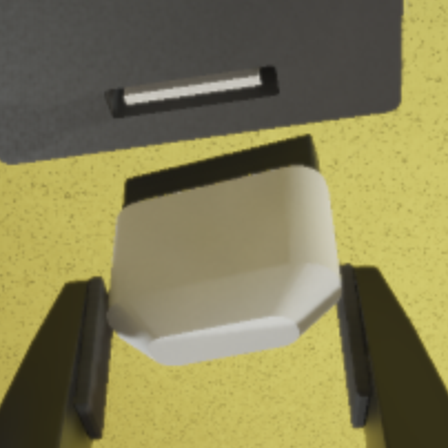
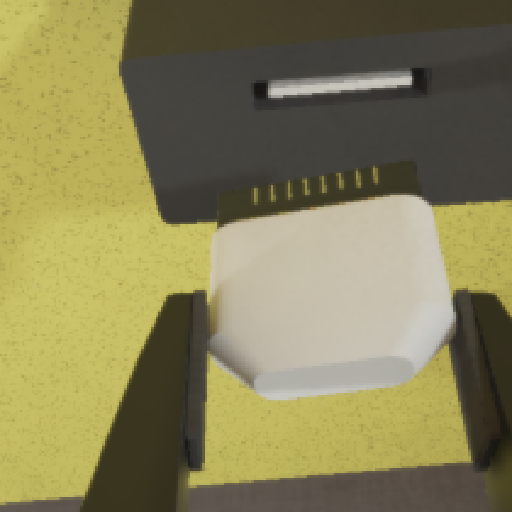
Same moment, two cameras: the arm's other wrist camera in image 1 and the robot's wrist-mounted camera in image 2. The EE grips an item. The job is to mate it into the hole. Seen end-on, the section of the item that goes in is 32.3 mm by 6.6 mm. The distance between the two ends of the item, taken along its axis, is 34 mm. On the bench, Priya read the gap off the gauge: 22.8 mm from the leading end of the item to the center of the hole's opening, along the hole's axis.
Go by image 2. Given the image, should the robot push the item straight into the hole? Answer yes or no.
No. Roll the item 8° clockwise, as seen from its rear end. Shift the item 5.6 mm to the right and 1.0 mm nearer to the camera. Then slide it straight in.

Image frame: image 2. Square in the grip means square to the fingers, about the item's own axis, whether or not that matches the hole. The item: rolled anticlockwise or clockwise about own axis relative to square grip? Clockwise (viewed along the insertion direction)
anticlockwise
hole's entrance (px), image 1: (191, 92)
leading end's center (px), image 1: (220, 169)
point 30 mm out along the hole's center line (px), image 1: (188, 210)
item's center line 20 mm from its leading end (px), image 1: (221, 262)
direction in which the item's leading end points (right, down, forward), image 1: [-0.02, -0.79, 0.62]
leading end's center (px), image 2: (317, 189)
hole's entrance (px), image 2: (340, 89)
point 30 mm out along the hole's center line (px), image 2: (355, 215)
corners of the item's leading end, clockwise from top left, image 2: (217, 192), (414, 158), (419, 185), (227, 217)
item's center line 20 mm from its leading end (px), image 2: (326, 290)
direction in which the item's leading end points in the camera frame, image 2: [0.00, -0.69, 0.73]
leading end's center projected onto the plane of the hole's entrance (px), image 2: (310, 97)
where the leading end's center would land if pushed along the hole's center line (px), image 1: (219, 83)

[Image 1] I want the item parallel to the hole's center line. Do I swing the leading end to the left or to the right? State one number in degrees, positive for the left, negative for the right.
0
